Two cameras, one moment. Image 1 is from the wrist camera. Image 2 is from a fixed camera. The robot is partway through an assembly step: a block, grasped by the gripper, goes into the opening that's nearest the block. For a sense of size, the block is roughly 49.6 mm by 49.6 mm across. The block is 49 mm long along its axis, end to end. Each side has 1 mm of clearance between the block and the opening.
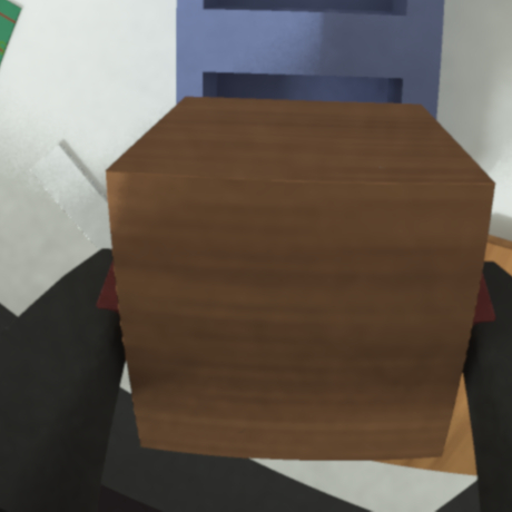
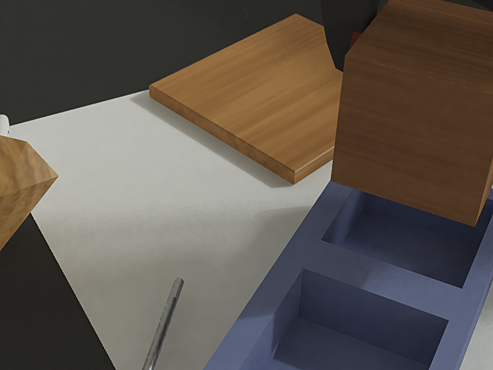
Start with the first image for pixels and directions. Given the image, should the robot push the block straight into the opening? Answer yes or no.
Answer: Yes. It's lined up and straight, so guide it straight in.
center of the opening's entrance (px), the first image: (299, 171)
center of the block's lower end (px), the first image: (299, 210)
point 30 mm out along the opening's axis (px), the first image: (297, 216)
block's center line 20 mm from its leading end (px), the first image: (298, 252)
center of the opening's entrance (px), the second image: (412, 220)
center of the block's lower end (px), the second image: (422, 163)
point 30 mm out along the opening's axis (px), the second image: (425, 155)
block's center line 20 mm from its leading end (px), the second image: (432, 115)
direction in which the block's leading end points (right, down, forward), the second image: [-0.03, 0.78, 0.63]
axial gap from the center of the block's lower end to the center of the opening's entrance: 26.3 mm
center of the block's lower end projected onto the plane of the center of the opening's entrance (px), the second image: (411, 219)
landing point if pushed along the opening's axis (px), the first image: (300, 172)
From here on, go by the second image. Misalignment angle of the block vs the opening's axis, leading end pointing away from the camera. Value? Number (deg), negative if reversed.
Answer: 0
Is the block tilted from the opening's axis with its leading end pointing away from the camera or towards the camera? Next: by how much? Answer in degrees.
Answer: 0°
